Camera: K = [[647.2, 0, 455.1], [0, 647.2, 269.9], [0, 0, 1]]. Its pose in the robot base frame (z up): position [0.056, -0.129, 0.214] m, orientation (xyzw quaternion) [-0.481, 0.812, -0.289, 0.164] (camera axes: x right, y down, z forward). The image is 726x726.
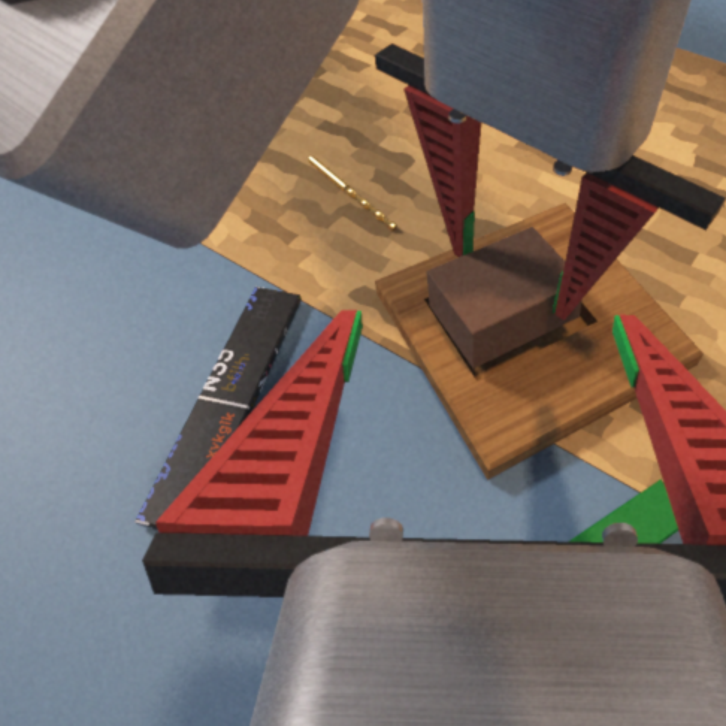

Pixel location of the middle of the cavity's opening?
(509,310)
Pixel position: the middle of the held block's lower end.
(503,312)
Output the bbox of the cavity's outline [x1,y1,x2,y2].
[423, 249, 598, 381]
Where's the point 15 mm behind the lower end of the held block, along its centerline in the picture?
(504,285)
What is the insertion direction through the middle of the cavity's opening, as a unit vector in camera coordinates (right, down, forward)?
[-0.01, 0.63, 0.78]
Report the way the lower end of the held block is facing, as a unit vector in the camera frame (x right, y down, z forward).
[0.03, 0.68, 0.73]
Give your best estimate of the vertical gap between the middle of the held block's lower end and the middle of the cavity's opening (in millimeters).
3.0
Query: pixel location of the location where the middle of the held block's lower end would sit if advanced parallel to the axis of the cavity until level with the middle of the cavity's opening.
(502,316)
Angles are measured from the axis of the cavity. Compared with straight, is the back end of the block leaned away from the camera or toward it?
Away from the camera
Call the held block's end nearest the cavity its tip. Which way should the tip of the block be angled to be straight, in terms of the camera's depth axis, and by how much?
Away from the camera, 3.9°
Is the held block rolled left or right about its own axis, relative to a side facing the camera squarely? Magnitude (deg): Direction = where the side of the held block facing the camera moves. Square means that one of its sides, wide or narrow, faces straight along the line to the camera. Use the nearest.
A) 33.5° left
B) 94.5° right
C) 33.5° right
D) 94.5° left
C
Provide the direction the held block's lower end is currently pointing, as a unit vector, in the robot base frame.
[-0.09, 0.00, -1.00]
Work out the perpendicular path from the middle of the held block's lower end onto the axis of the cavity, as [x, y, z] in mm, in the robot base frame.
[1.4, -4.0, 0.0]
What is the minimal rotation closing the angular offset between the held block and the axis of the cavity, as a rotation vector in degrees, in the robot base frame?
[0, -5, 0]
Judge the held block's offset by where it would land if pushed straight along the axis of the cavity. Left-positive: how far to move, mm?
-2.3 mm
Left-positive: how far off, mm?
2.3 mm
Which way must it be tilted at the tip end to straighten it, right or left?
left
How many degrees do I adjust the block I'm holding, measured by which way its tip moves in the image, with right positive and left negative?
-3.1°
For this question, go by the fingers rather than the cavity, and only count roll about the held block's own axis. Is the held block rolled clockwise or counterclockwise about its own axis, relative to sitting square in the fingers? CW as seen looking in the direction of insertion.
clockwise
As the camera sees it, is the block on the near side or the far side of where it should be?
the near side
